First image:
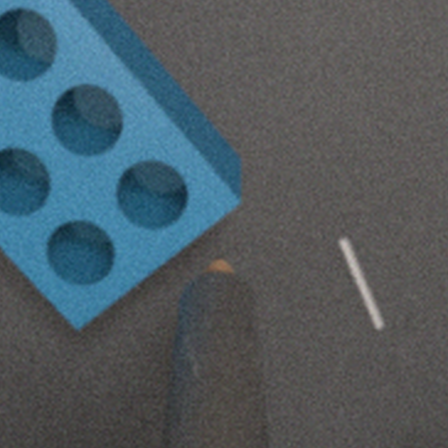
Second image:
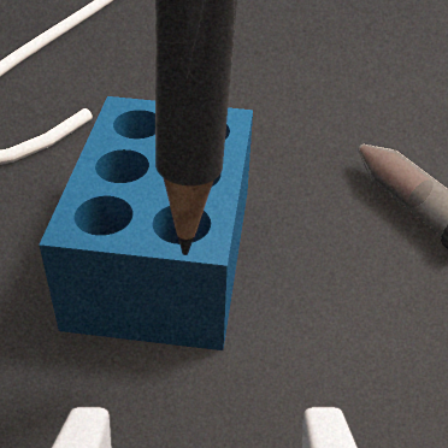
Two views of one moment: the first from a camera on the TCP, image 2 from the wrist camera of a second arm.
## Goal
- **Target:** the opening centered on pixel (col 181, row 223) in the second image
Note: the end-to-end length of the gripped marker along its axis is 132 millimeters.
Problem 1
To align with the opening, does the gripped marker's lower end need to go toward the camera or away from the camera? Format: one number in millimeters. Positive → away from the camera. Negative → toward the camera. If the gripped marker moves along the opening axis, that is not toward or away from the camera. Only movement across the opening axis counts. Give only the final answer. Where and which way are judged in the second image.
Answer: 23
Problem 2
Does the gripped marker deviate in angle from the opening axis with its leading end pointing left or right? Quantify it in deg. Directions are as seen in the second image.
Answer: 2° left
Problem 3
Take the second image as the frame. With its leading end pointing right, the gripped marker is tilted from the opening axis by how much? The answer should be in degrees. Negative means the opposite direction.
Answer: -2
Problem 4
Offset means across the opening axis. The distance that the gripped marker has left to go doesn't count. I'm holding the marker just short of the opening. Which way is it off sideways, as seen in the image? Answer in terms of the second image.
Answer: Right.
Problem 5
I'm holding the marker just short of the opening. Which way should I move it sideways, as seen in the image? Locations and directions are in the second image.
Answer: Left.
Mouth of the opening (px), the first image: (151, 195)
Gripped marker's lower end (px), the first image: (219, 259)
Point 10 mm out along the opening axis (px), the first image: (148, 207)
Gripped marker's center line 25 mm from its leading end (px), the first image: (218, 295)
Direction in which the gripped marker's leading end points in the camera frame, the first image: [-0.02, -0.28, 0.96]
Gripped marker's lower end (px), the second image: (185, 253)
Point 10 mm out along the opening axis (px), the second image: (181, 200)
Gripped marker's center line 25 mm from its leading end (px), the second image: (188, 187)
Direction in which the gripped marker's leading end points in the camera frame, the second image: [-0.08, 0.74, 0.67]
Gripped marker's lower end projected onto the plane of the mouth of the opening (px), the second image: (185, 275)
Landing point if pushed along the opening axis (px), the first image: (220, 245)
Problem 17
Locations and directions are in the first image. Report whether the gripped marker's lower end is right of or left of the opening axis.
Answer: Right
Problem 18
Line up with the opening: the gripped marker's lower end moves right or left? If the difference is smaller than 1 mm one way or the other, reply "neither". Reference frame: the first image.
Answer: Left
